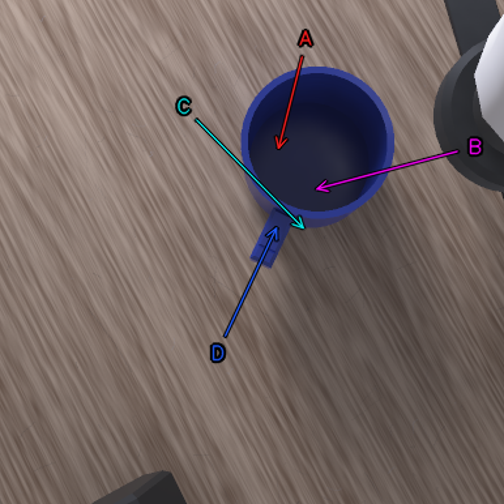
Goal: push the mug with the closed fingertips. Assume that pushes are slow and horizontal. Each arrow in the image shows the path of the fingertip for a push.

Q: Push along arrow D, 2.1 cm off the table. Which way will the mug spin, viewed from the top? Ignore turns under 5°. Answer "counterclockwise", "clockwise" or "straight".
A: straight
